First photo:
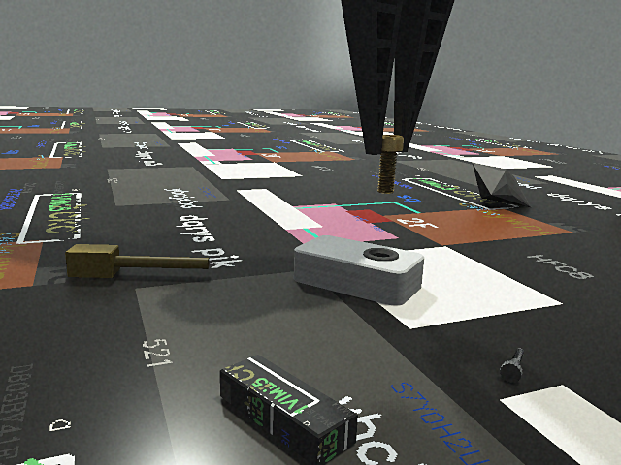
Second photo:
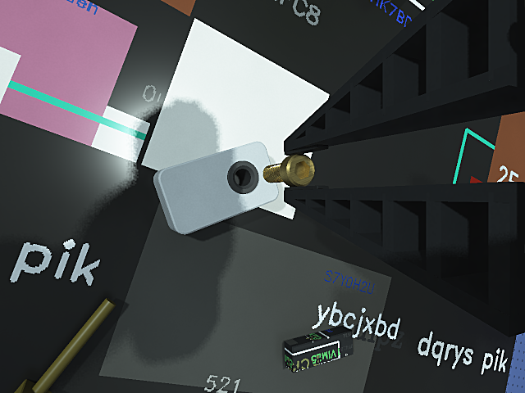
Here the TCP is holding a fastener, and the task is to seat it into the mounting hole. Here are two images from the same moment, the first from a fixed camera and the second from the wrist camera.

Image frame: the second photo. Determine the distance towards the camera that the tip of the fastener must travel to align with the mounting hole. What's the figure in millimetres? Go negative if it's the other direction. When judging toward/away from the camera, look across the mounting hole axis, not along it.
0.0
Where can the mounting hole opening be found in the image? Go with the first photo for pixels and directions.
(381,252)
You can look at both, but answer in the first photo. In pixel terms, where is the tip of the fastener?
(385,191)
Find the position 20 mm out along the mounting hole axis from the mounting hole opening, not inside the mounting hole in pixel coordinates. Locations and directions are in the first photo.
(384,212)
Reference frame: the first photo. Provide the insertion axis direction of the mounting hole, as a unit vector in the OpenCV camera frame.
[-0.03, 0.96, 0.29]
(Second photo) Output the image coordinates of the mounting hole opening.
(244,177)
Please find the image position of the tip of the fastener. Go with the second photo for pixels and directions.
(270,174)
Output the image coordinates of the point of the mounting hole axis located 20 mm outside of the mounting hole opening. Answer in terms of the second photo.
(260,175)
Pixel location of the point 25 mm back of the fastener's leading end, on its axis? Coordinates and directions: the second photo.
(300,170)
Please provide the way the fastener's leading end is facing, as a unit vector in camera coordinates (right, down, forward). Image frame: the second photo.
[-0.43, 0.00, 0.90]
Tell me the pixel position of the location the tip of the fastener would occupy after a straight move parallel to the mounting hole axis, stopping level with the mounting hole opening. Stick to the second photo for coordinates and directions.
(243,177)
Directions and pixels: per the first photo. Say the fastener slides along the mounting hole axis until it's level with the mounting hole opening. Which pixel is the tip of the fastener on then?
(381,252)
